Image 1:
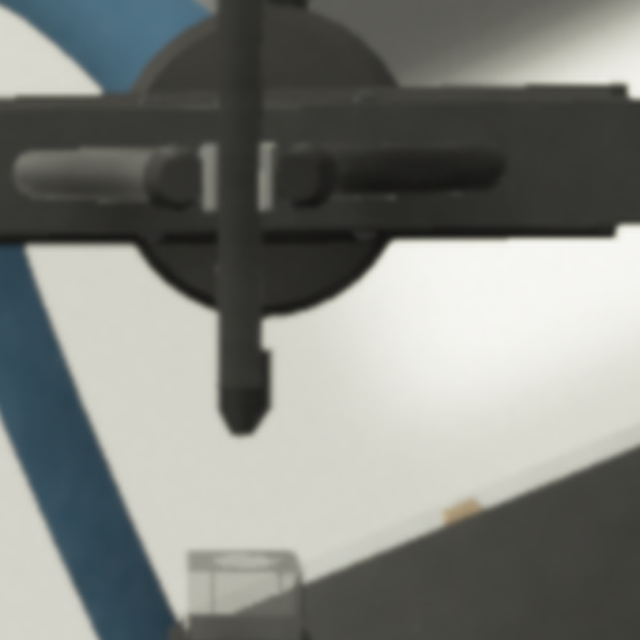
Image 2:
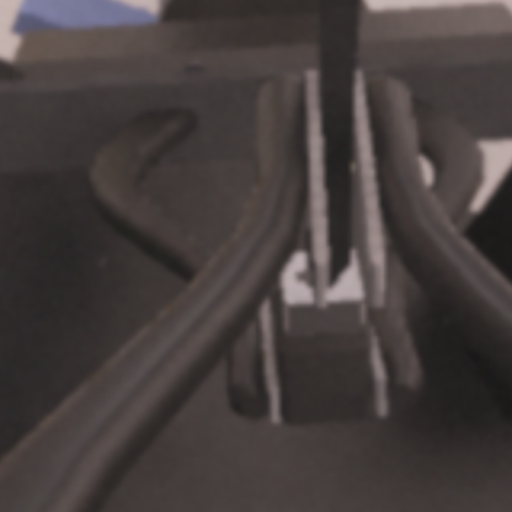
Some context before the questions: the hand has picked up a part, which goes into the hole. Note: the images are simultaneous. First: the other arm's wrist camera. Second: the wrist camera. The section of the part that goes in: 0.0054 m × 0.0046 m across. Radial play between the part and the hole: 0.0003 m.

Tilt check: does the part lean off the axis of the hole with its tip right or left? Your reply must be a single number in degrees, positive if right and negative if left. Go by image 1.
1
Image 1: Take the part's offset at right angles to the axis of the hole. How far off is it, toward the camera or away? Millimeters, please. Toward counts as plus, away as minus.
-9.9 mm
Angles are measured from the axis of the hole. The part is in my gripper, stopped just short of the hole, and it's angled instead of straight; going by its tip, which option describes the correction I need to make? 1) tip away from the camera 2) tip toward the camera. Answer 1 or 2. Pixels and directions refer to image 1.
2
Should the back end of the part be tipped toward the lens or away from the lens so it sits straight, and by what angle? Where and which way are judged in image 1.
Away from the lens, 3°
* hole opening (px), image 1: [243, 560]
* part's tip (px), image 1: [239, 435]
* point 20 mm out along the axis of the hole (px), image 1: [248, 337]
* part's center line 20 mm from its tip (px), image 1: [240, 222]
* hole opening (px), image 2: [320, 275]
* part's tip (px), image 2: [330, 278]
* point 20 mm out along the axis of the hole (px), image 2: [320, 160]
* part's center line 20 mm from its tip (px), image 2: [334, 144]
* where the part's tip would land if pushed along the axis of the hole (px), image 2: [330, 335]
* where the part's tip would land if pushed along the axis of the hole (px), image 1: [237, 536]
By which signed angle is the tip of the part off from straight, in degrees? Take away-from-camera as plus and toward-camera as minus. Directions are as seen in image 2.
-4°
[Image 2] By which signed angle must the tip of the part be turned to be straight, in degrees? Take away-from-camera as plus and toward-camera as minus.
+4°
